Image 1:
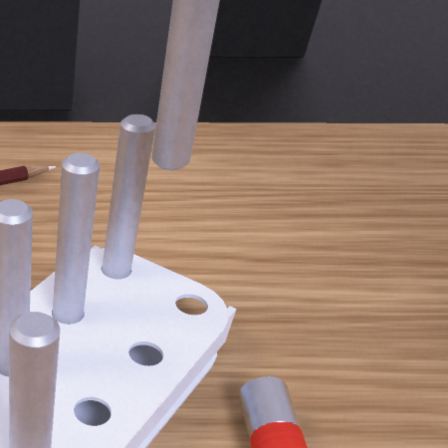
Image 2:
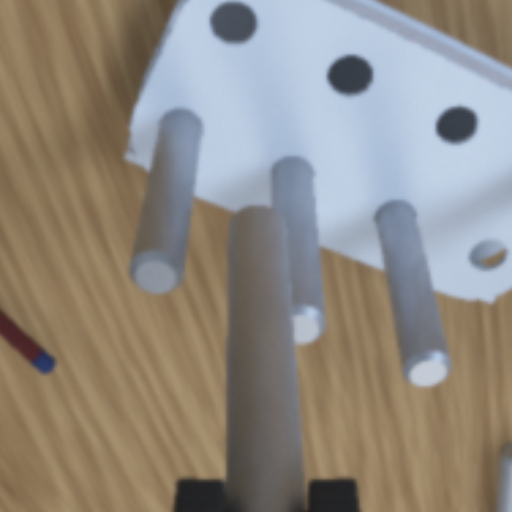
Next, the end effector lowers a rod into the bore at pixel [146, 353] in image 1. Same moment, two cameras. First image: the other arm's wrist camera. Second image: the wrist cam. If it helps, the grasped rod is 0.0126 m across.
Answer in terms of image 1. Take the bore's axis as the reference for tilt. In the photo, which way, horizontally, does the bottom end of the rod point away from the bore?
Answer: Right
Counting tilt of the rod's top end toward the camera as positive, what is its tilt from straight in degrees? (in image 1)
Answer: 2°
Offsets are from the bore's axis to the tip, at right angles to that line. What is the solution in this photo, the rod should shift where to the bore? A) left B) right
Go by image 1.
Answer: B
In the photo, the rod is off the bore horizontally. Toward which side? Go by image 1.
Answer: The left side
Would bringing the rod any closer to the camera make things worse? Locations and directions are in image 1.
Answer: No
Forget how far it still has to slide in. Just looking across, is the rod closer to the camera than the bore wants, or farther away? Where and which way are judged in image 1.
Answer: farther away
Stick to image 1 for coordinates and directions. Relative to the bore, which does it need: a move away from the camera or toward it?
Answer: toward
